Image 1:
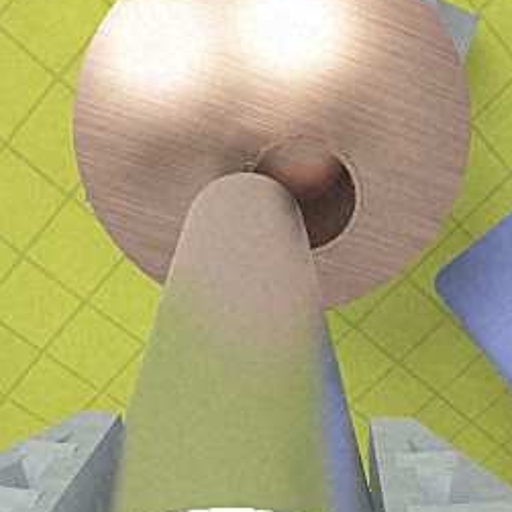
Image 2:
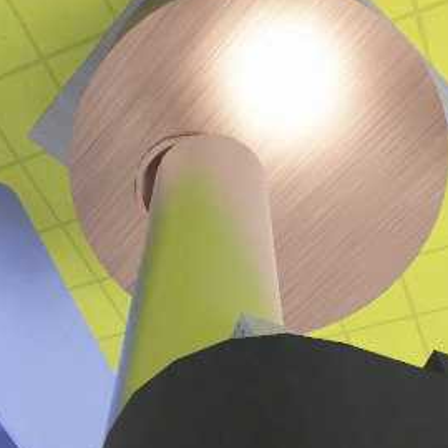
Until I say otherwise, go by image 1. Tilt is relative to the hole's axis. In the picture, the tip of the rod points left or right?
left
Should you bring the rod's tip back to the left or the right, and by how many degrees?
The right, 2.9°
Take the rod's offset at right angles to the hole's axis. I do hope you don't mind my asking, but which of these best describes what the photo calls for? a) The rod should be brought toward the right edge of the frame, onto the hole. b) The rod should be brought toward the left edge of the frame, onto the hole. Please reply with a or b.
a
